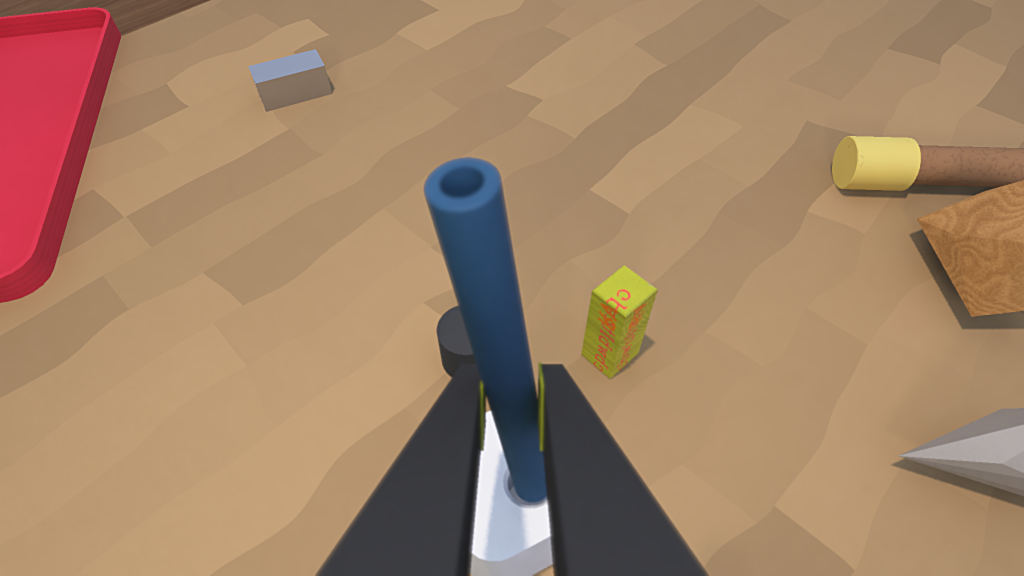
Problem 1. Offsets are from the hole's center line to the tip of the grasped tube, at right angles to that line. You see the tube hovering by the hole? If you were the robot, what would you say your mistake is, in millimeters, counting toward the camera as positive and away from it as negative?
+1 mm

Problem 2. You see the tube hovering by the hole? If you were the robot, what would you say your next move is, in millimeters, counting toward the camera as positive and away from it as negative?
-1 mm

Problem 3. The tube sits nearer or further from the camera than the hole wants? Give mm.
Nearer, 1 mm.

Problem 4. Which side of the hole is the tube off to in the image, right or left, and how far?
Right, 1 mm

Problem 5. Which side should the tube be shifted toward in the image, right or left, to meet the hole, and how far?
Left, 1 mm

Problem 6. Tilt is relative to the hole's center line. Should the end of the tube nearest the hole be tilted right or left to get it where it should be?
left

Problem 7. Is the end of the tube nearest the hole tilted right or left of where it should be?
right
